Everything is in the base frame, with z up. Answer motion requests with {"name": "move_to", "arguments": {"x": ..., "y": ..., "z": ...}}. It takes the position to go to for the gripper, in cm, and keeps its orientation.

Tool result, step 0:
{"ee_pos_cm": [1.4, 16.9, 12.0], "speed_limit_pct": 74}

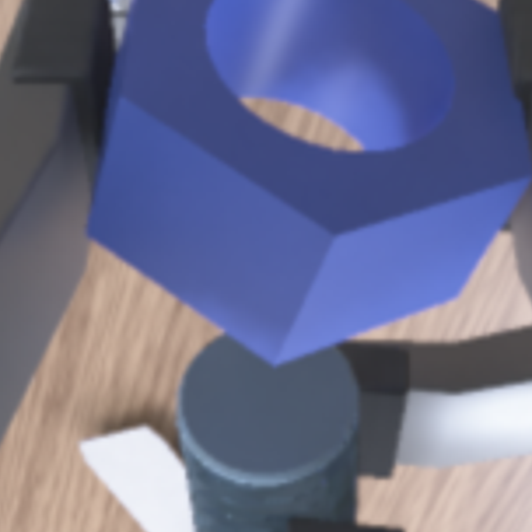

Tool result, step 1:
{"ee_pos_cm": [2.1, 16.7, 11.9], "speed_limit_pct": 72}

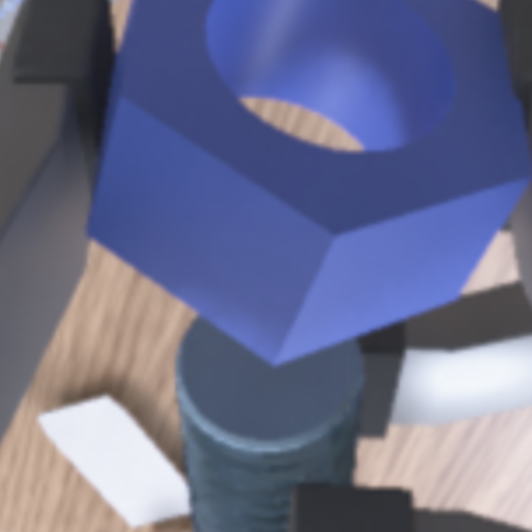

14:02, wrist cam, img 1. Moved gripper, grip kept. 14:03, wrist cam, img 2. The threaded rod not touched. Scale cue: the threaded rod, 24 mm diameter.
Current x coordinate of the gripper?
2.1 cm
